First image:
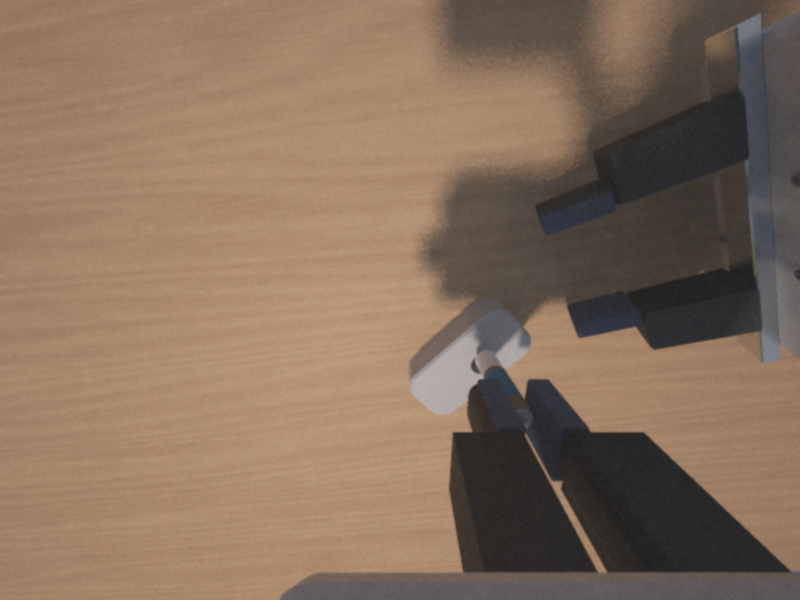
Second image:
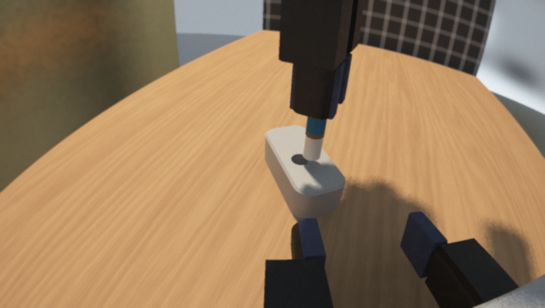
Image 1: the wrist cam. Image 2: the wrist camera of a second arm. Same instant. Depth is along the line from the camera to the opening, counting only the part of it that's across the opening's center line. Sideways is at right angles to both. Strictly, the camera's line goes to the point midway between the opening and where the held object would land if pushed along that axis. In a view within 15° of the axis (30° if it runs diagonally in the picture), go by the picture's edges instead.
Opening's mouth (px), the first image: (481, 365)
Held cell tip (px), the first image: (485, 359)
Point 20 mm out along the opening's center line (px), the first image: (492, 387)
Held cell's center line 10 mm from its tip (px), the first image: (491, 369)
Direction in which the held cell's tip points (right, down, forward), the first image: [-0.01, -0.30, 0.95]
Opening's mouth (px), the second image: (300, 159)
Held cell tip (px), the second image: (311, 155)
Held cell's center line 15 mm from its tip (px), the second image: (314, 134)
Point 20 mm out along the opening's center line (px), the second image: (303, 131)
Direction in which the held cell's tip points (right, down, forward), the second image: [-0.04, 0.79, 0.61]
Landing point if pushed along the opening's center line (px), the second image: (310, 163)
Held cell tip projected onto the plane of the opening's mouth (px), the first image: (482, 353)
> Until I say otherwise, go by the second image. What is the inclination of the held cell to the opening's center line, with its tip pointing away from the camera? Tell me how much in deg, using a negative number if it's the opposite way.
0
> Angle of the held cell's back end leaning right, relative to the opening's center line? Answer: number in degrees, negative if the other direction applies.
0
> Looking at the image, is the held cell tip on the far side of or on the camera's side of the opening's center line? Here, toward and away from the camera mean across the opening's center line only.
Camera's side
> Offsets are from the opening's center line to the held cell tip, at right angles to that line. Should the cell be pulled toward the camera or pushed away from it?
pushed
